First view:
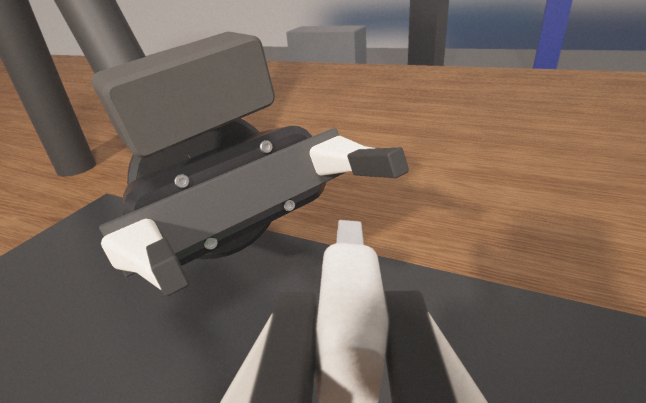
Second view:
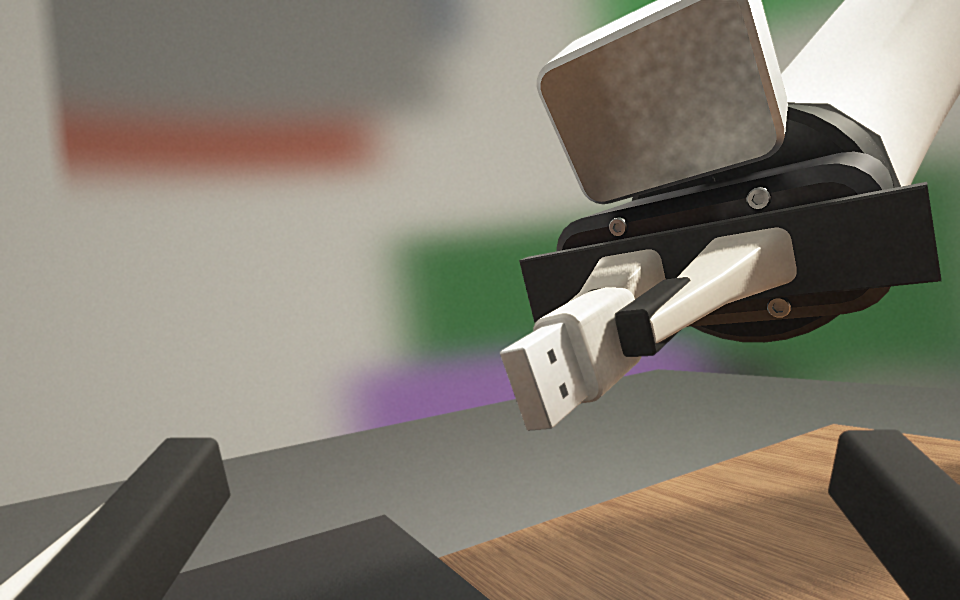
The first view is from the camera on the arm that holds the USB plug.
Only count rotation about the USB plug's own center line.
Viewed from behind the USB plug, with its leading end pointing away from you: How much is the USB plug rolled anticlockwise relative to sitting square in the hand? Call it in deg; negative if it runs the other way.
-6
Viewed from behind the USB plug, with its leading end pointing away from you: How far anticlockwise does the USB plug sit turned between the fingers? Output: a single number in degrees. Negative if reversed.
-6
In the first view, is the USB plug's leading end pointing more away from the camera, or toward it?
away
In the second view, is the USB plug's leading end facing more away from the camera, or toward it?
toward
